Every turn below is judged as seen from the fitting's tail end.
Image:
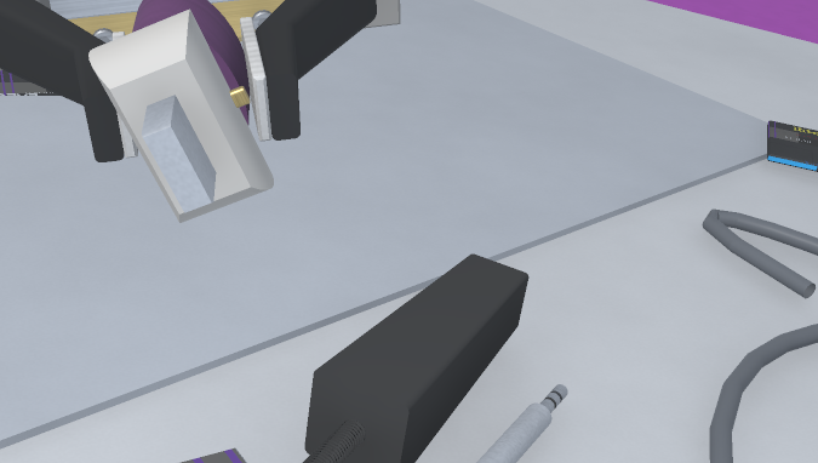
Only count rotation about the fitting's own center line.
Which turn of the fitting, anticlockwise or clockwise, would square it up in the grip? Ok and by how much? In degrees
Anticlockwise, 18 deg
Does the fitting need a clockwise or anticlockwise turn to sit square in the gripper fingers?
Anticlockwise
